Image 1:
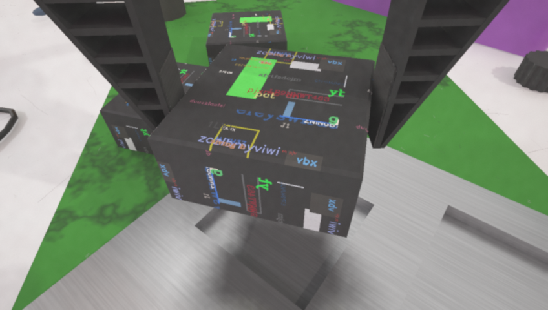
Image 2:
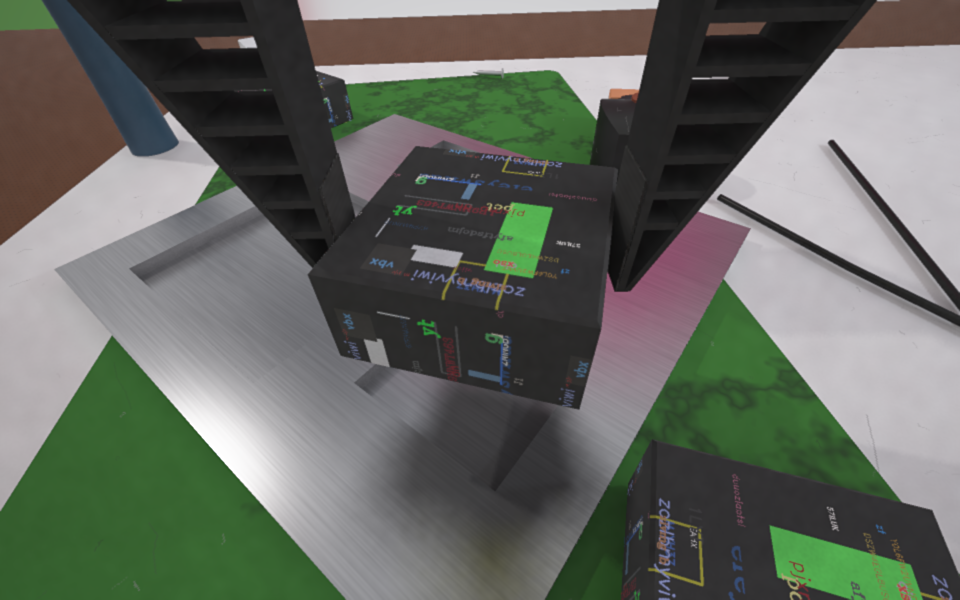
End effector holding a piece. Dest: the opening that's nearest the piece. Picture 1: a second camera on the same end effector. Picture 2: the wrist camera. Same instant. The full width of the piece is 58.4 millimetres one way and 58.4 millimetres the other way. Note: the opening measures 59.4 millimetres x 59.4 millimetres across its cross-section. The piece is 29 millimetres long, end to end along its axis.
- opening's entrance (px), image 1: [286, 215]
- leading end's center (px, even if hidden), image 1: [278, 155]
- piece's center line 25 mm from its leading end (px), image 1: [277, 102]
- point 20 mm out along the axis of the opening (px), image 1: [286, 187]
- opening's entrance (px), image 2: [476, 368]
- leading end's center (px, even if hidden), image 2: [485, 298]
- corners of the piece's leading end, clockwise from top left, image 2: [426, 227], [596, 253], [574, 407], [346, 356]
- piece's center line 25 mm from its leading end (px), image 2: [484, 224]
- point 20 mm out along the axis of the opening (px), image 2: [475, 330]
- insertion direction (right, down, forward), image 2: [0.02, 0.71, 0.71]
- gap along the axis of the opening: 36.3 mm
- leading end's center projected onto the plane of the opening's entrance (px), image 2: [487, 374]
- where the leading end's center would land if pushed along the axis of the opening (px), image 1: [278, 210]
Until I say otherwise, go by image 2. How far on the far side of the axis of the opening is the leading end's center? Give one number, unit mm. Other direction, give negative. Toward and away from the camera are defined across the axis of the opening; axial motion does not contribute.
-2.7
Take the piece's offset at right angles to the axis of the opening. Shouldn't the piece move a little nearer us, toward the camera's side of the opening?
No
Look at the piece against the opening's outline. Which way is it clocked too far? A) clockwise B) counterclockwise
B
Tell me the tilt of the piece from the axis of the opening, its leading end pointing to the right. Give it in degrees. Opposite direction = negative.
0
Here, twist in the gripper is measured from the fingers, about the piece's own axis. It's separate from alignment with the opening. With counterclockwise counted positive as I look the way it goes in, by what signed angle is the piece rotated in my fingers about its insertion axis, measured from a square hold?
-16°
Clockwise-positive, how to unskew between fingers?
-16°
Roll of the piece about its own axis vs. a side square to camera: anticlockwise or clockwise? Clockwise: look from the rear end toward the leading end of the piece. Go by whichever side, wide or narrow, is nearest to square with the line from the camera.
clockwise
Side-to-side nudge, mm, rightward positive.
-3.4 mm
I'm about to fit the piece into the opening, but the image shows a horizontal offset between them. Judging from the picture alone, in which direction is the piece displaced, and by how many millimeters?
Right, 3.4 mm.
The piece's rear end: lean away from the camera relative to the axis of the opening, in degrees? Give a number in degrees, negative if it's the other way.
0
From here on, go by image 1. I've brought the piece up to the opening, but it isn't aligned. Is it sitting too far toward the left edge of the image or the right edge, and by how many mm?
The left edge, 3.5 mm
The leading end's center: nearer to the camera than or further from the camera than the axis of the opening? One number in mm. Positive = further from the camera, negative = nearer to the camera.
2.5
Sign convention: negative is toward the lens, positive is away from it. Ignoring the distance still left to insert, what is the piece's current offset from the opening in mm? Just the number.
2.5
